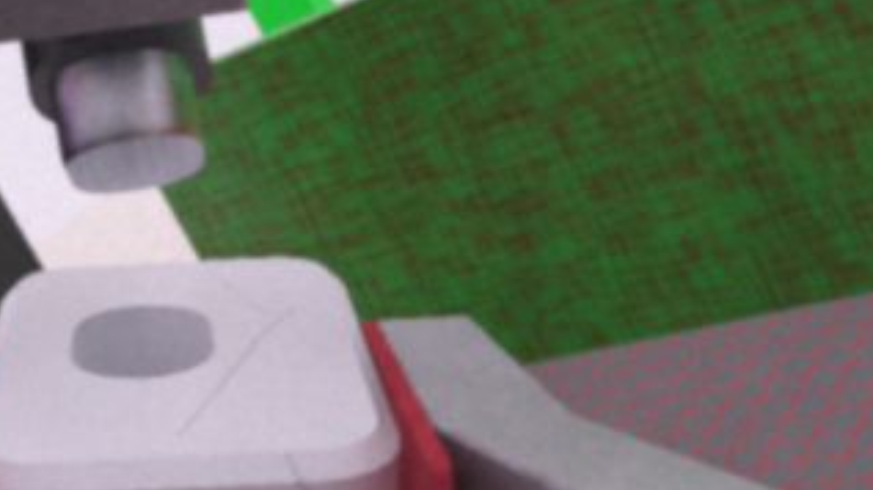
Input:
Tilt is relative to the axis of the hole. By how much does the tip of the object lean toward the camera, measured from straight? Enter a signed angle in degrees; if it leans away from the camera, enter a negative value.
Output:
30°
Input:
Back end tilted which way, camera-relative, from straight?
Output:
Away from the camera.
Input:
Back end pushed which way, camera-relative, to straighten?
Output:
Toward the camera.
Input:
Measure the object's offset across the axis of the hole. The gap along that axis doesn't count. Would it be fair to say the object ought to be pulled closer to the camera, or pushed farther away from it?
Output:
pushed
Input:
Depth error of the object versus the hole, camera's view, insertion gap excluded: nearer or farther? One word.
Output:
nearer
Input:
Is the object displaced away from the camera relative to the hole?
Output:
No
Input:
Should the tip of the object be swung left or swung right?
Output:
It should be swung left.
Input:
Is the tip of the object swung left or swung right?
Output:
It's swung right.
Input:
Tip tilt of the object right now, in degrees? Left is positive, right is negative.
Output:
-7°
